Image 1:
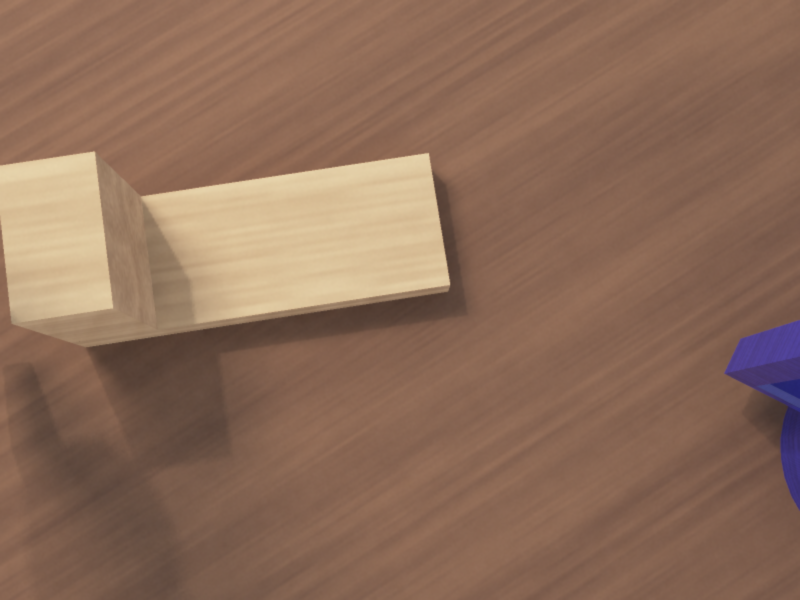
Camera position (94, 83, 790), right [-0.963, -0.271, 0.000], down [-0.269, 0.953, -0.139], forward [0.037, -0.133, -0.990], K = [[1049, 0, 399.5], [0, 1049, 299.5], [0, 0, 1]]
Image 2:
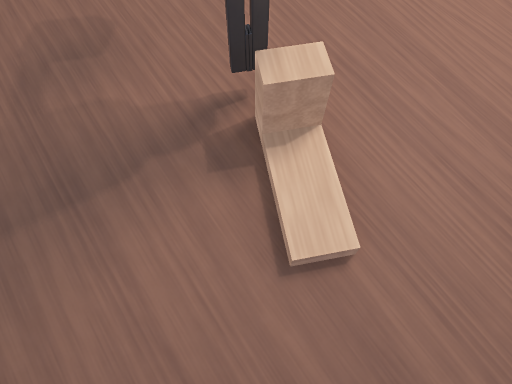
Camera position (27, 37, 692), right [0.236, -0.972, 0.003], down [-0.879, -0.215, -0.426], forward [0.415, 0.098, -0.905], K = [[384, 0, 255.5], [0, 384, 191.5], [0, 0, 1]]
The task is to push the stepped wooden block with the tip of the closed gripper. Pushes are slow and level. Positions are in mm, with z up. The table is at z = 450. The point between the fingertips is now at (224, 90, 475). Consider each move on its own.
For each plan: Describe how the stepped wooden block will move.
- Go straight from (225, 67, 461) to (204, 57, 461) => It slides along with almost no turn.
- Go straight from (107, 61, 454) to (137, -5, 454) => It slides, and turns counterclockwise by about 45° (seen from above).
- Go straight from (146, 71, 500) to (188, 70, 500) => It slides, and turns clockwise by about 15° (seen from above).
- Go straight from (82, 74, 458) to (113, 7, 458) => It slides, and turns counterclockwise by about 25° (seen from above).
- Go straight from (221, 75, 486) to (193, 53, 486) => It slides along with almost no turn.
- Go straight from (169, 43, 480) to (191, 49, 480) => It slides along with almost no turn.
